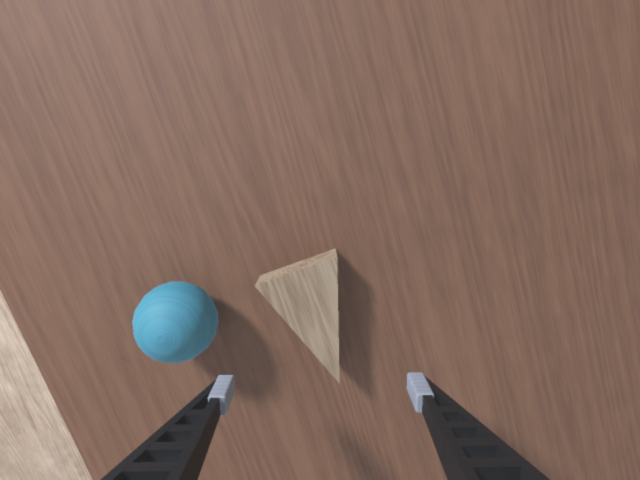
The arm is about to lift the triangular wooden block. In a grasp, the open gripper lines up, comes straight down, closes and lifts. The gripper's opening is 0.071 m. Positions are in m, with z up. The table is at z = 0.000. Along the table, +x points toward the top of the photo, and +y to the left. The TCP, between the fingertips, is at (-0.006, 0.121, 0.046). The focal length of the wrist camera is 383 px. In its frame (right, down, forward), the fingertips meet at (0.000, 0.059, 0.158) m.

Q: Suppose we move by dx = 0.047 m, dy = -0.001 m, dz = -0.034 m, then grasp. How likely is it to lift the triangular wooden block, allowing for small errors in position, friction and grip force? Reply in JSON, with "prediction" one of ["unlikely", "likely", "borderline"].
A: {"prediction": "borderline"}
